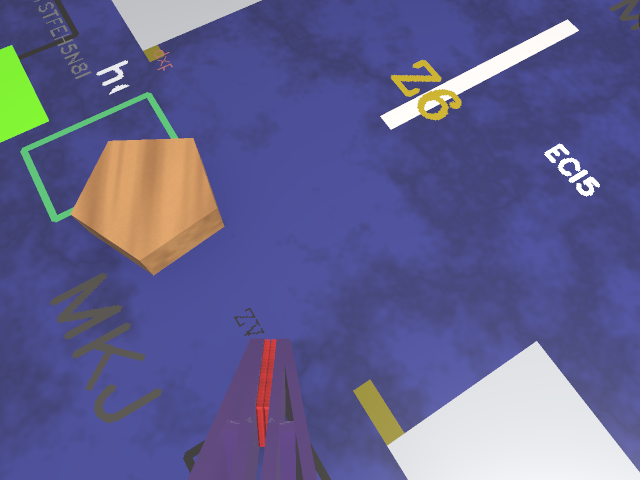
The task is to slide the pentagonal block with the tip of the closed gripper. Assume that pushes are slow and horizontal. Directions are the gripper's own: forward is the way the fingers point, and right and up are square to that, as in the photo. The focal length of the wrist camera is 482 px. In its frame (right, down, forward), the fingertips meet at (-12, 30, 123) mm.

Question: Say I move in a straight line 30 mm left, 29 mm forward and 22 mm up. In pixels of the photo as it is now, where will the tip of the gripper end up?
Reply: (172, 225)

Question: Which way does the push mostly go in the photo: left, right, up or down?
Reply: up

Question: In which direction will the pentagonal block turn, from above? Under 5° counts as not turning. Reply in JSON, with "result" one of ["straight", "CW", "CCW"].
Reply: {"result": "straight"}
